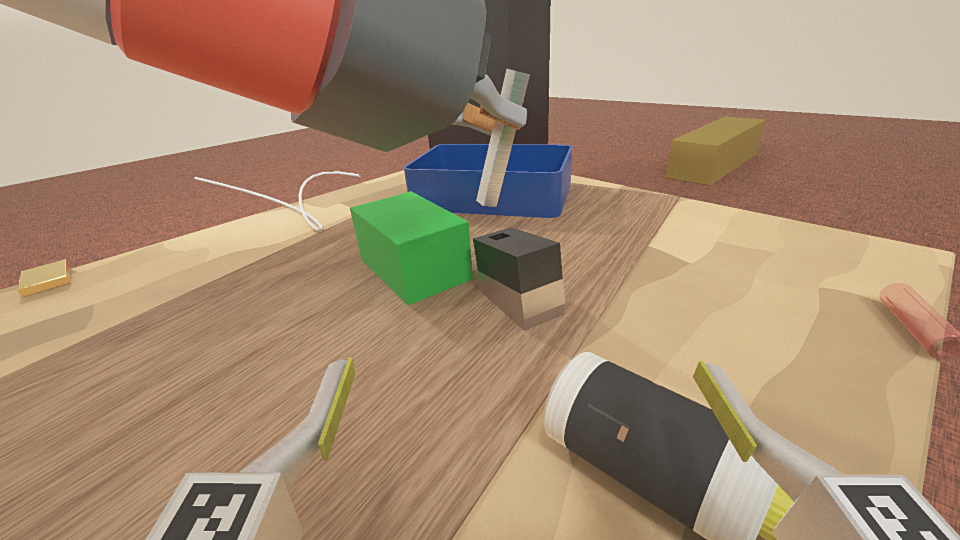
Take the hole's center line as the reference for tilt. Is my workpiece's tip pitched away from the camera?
Yes.

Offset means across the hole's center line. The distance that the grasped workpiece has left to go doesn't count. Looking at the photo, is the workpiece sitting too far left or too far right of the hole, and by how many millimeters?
Too far left, 5 mm

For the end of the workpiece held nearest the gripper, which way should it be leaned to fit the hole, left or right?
left

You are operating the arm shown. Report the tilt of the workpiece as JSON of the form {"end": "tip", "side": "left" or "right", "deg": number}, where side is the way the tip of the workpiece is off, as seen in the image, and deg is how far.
{"end": "tip", "side": "left", "deg": 21}

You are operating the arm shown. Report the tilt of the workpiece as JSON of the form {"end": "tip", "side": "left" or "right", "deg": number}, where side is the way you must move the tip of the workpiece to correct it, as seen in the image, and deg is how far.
{"end": "tip", "side": "right", "deg": 21}
